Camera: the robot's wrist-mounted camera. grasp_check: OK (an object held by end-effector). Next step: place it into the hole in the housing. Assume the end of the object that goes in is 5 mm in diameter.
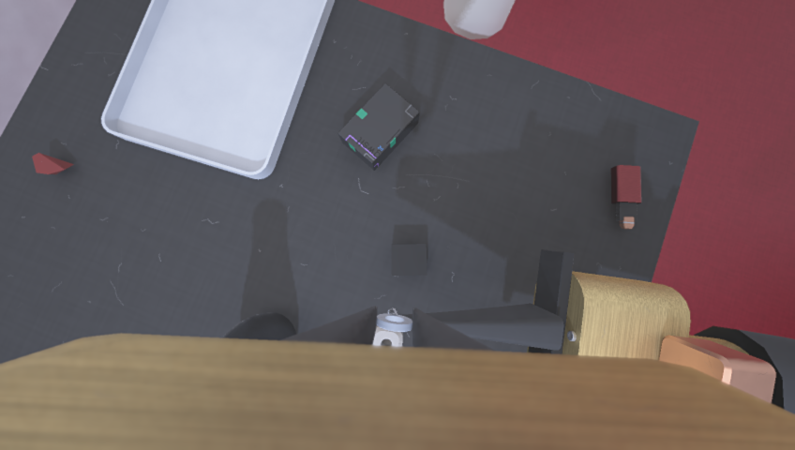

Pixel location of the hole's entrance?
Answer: (386,344)
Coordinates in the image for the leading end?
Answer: (392,313)
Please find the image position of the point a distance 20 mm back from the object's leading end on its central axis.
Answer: (394,325)
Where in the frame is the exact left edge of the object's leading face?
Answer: (387,312)
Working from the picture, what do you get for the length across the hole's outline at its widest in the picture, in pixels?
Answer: 11 px
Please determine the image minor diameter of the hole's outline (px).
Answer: 11 px
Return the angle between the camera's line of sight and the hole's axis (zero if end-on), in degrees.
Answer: 20°
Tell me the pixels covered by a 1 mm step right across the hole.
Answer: 2.0
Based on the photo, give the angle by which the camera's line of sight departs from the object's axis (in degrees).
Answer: 14°
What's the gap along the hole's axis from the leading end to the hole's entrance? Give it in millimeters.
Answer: 7.1 mm
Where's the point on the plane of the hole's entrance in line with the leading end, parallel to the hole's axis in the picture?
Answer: (393,309)
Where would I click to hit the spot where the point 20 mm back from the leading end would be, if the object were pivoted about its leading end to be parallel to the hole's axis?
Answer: (390,325)
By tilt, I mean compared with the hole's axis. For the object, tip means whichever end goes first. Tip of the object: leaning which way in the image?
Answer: Left
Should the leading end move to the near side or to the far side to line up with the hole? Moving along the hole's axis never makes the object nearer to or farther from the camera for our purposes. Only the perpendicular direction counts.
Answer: Far side
